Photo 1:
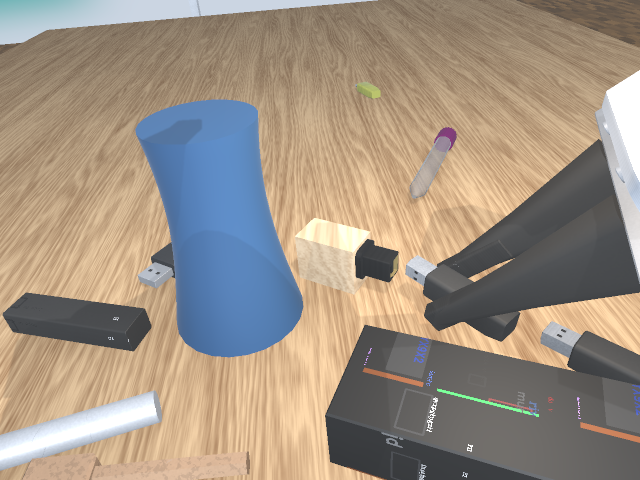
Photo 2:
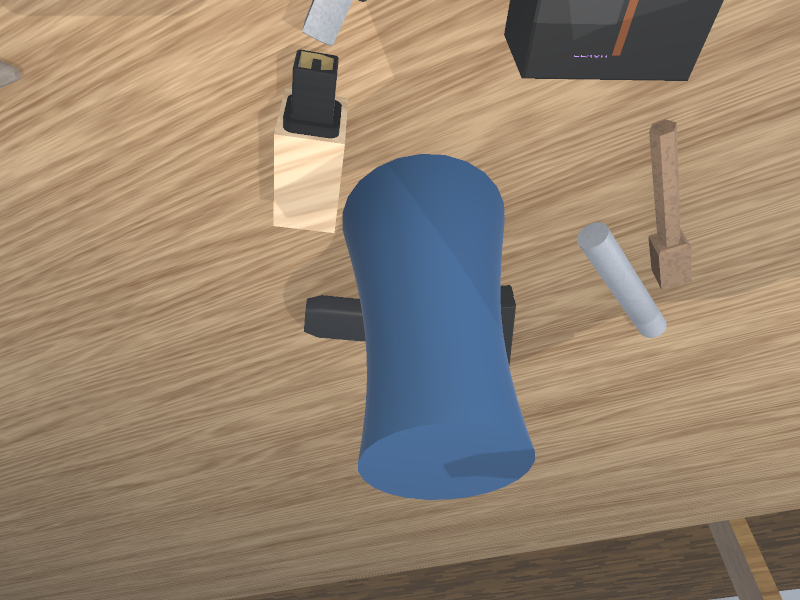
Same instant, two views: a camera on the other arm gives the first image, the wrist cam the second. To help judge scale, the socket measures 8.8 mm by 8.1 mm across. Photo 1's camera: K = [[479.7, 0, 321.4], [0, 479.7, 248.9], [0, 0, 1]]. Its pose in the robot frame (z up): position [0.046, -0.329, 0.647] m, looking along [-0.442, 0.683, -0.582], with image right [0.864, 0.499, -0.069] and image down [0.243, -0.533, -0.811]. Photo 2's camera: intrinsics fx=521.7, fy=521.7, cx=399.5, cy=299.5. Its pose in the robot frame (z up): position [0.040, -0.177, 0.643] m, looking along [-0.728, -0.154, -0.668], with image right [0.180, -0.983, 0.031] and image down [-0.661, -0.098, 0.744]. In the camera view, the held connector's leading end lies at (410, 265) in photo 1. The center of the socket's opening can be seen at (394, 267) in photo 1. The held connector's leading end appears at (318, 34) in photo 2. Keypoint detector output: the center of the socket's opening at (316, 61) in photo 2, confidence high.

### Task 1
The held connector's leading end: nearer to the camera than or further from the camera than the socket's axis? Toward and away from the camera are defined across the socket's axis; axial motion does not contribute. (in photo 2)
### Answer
nearer
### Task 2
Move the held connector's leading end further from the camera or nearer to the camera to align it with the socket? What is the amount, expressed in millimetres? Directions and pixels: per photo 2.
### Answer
further, 3.6 mm
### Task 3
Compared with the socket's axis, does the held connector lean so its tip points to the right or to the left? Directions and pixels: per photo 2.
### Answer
left
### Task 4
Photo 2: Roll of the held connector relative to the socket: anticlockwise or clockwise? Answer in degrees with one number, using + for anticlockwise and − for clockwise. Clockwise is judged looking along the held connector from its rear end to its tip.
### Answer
0
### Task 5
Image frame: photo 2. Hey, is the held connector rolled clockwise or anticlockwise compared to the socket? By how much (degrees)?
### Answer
0 degrees
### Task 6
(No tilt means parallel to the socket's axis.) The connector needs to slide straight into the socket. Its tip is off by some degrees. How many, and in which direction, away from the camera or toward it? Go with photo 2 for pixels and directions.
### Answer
3 degrees, toward the camera.
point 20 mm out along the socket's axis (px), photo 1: (437, 279)
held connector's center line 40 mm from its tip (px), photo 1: (490, 315)
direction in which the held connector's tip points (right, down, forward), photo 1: [-0.66, -0.46, 0.60]
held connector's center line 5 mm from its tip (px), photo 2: (326, 13)
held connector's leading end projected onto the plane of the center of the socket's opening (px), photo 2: (316, 68)
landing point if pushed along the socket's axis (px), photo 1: (394, 261)
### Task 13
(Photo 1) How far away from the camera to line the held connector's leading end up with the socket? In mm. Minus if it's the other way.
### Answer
2.4
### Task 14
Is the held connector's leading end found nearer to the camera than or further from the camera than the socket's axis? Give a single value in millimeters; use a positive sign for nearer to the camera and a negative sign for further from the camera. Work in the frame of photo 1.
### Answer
2.4
